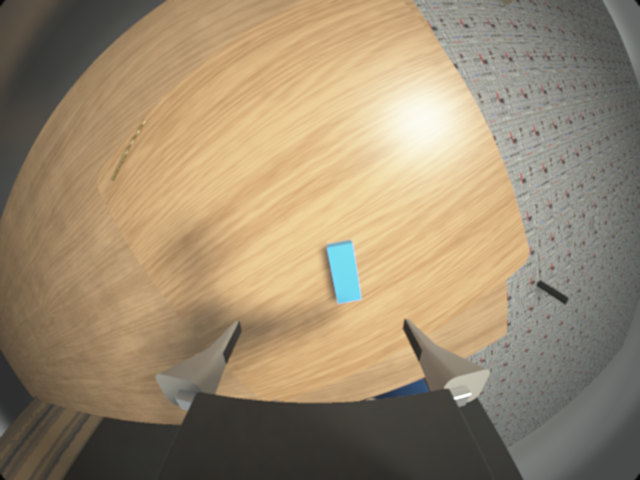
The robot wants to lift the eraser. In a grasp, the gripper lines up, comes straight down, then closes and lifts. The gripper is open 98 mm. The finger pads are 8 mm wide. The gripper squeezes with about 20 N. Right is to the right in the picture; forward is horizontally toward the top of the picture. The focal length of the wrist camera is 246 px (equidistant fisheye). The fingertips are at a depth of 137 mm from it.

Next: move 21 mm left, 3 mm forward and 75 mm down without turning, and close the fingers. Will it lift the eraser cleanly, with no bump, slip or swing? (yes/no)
no

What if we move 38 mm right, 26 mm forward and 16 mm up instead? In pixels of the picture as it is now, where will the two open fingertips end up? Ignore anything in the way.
[299, 305] and [478, 294]

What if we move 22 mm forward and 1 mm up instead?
[235, 296] and [409, 293]

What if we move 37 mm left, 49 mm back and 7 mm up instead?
[202, 380] and [340, 389]

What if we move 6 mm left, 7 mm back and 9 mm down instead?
[237, 327] and [388, 326]

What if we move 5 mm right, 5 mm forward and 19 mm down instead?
[254, 304] and [402, 301]

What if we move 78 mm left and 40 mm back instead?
[158, 356] and [278, 372]

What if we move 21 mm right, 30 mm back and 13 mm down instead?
[280, 352] and [417, 345]

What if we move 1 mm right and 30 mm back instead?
[249, 362] and [396, 359]
